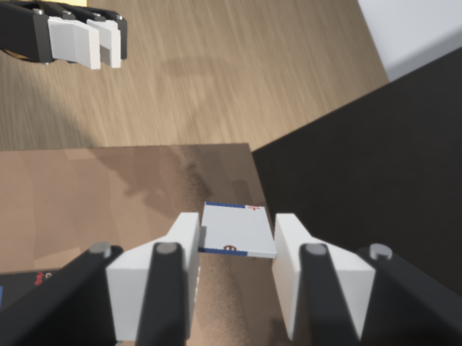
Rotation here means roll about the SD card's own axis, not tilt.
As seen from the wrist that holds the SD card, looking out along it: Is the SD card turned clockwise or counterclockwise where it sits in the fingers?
clockwise
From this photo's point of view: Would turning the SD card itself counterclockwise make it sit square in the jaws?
yes
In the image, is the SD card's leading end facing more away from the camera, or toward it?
away
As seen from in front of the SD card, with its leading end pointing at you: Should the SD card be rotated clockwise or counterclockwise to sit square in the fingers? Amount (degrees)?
4.9° clockwise
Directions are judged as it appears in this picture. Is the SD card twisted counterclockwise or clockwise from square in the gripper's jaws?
clockwise
